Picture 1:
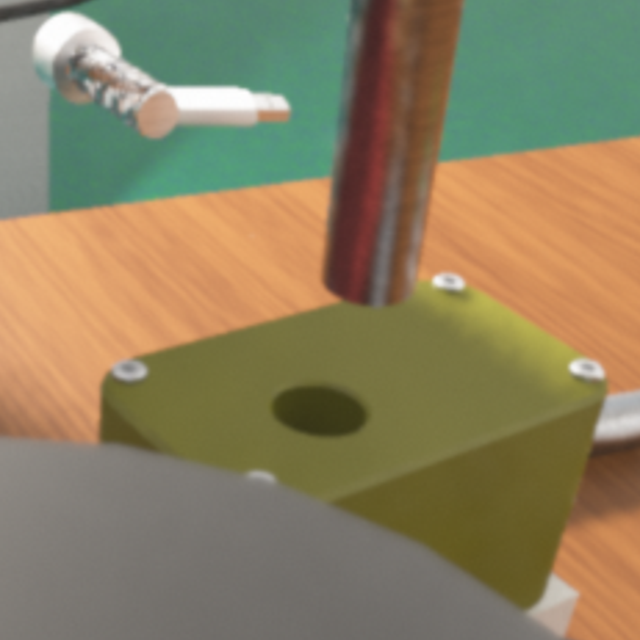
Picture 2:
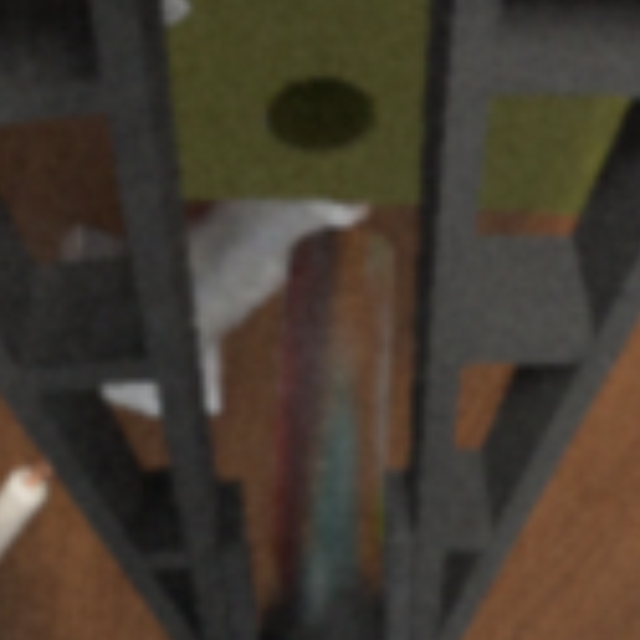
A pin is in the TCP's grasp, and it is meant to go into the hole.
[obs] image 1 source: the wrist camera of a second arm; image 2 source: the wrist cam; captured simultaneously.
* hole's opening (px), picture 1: x=319, y=407
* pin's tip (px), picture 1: x=368, y=279
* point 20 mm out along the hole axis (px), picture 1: x=339, y=283
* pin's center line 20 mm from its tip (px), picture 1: x=387, y=142
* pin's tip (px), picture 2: x=341, y=257
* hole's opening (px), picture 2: x=319, y=118
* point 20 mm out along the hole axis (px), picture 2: x=324, y=232
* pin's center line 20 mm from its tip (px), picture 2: x=333, y=395
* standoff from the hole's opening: 22 mm
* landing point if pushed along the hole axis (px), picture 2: x=334, y=134
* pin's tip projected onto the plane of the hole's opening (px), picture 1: x=345, y=413
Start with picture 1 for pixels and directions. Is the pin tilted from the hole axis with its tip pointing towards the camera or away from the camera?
away
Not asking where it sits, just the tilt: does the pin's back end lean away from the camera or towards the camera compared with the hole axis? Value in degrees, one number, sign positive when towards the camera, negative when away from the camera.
5.7
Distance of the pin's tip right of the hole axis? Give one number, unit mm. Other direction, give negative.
4
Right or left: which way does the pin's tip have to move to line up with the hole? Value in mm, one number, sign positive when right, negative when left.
-4
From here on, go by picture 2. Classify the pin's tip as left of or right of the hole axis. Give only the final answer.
right
